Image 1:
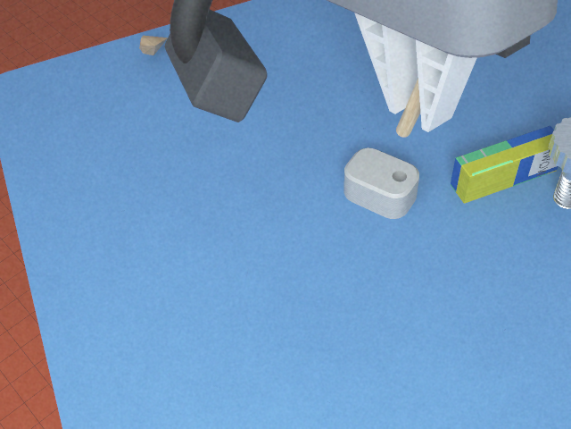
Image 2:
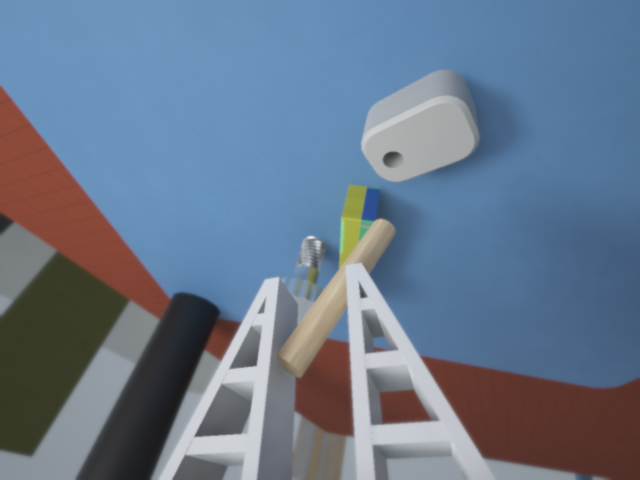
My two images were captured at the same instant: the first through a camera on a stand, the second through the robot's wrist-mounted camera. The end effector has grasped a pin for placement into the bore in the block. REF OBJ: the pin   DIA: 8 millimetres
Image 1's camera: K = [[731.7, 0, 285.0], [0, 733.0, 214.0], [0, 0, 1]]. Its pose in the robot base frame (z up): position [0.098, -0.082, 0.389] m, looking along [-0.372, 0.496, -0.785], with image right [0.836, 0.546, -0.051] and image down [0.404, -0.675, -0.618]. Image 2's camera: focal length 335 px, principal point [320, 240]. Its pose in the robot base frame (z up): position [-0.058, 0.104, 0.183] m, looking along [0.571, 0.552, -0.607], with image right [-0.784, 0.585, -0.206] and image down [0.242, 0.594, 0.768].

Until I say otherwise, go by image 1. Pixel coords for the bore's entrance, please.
[399, 176]
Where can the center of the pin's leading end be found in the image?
[403, 130]
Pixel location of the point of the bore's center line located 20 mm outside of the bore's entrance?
[402, 152]
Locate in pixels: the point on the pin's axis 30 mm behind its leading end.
[415, 104]
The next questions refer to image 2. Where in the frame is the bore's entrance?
[393, 159]
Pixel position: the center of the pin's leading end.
[384, 228]
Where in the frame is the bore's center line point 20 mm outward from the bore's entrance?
[389, 194]
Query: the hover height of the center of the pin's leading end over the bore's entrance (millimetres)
37.6 mm
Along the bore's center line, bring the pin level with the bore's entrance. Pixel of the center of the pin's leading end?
[392, 158]
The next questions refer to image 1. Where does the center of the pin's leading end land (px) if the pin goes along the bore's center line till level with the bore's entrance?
[398, 176]
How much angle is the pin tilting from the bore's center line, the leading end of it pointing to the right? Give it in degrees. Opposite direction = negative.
-8.4
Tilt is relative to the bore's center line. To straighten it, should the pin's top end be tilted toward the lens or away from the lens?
Away from the lens, 19.1 degrees.
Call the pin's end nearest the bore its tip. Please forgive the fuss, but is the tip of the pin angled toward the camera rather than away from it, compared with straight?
No
